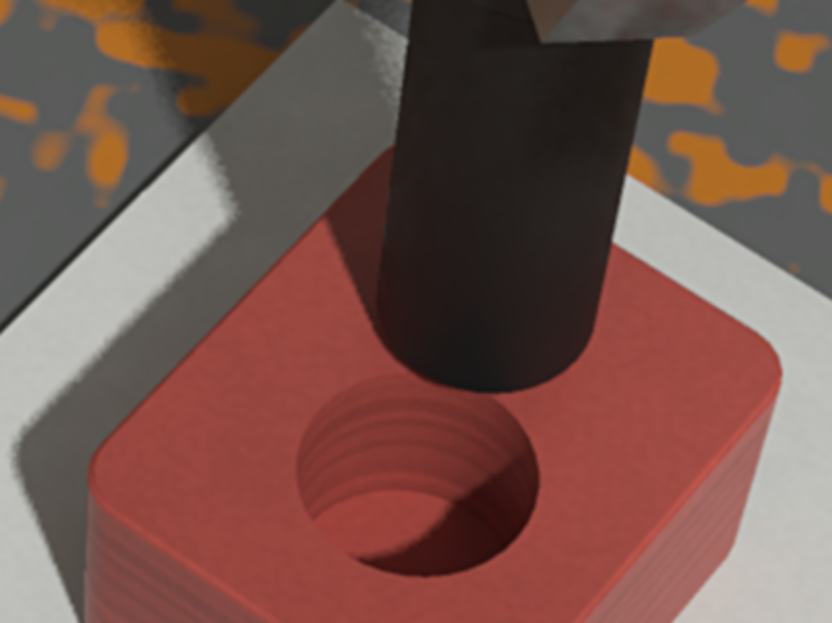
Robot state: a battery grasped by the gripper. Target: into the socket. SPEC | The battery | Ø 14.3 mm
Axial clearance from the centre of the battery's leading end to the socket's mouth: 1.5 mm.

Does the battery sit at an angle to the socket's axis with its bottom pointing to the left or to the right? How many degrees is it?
0°
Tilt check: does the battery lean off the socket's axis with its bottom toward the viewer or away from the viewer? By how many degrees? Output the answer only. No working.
0°
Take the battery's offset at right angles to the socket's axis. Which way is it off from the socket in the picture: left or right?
Right
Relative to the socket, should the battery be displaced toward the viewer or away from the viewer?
Toward the viewer
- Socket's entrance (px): (417, 473)
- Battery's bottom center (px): (486, 306)
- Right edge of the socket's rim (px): (538, 492)
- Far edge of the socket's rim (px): (434, 374)
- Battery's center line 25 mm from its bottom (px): (527, 58)
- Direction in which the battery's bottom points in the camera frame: [-0.03, 0.53, 0.85]
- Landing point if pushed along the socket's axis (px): (483, 319)
